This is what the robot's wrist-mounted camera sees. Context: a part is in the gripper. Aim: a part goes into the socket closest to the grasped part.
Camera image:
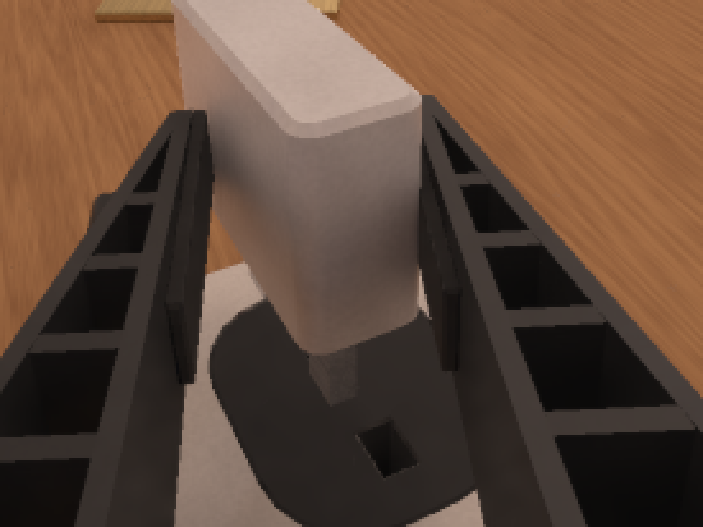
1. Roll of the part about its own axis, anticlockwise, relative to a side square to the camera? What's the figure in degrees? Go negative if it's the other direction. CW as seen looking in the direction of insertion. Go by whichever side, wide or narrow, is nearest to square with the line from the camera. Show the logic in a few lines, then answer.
Across its bottom, its midline runs from (286, 337) to (311, 328)
Square to the camera, that would run from (285, 333) to (312, 332)
So it's rolled about 22° anticlockwise
=> 22
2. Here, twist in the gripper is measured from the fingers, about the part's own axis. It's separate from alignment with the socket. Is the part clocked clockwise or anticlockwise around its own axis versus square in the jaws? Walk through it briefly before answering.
Across its bottom, its midline runs from (286, 337) to (311, 328)
Square in the fingers, that would run from (285, 333) to (312, 332)
So it's rolled about 23° anticlockwise
=> Anticlockwise
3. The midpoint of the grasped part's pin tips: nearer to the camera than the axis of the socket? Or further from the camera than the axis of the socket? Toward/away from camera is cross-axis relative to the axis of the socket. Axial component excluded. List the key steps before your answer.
Bottom at (298, 333), socket at (347, 387)
Gap along the axis ≈ 5.3 mm
Pushed straight in, it lands at (300, 359)
Its miss has a component of 30.0 px further from the camera
Scale that way ≈ 5.4 px/mm
Offset = 30.0 / 5.4 = 5.6 mm
=> Further
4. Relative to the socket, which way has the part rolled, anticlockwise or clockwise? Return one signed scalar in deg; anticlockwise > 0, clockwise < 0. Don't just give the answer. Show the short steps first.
Across its bottom, its midline runs from (286, 337) to (311, 328)
Matched to the socket, that would run from (286, 337) to (311, 328)
So it's rolled about 0°
=> 0
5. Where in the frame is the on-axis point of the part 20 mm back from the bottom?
(292, 223)
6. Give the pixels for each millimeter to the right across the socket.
7.0
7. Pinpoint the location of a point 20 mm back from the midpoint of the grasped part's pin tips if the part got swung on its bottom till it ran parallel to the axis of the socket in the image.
(290, 223)
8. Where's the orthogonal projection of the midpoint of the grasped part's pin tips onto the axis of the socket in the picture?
(346, 360)
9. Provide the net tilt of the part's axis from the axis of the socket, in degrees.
1
